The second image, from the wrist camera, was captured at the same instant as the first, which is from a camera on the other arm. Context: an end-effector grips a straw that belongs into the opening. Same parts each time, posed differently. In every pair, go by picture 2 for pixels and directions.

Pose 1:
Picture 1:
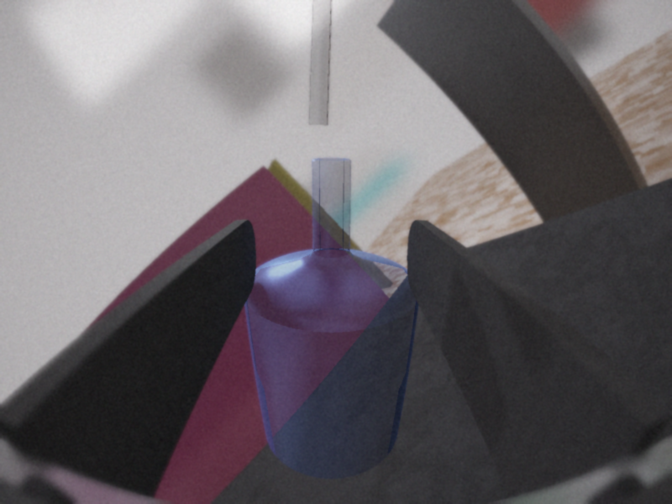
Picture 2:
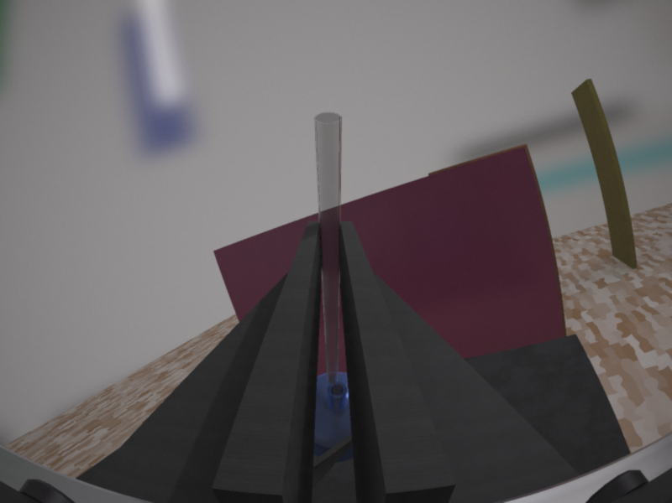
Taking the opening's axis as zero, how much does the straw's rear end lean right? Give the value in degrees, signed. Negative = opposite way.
-0.1
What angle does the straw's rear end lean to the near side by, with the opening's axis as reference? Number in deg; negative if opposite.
2.3
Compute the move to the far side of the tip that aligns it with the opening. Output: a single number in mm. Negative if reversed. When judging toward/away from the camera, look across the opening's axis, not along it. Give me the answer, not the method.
-3.0
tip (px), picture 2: (332, 379)
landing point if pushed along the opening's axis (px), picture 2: (332, 385)
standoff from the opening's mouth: 10.8 mm

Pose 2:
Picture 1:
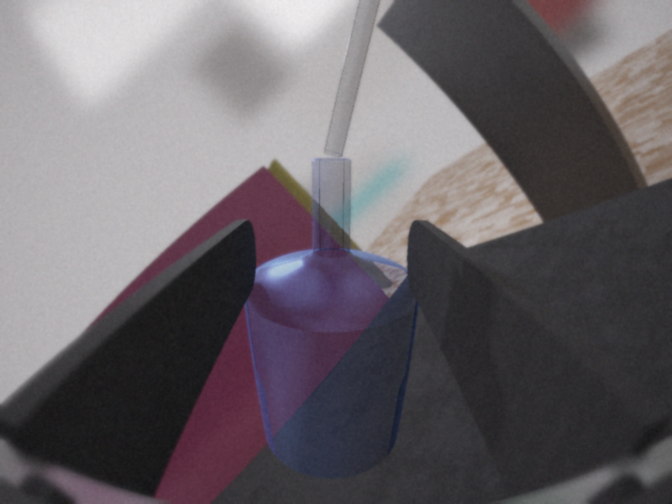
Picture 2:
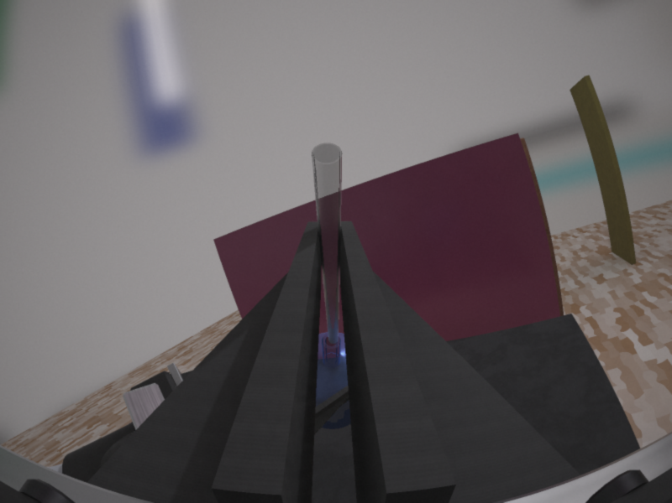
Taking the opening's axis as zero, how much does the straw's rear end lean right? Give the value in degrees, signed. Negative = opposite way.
-0.5
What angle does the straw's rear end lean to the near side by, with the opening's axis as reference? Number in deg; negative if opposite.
15.7
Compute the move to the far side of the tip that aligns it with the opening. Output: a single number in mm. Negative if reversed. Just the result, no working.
-0.4
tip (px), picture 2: (333, 339)
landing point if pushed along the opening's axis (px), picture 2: (333, 340)
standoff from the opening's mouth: 1.6 mm
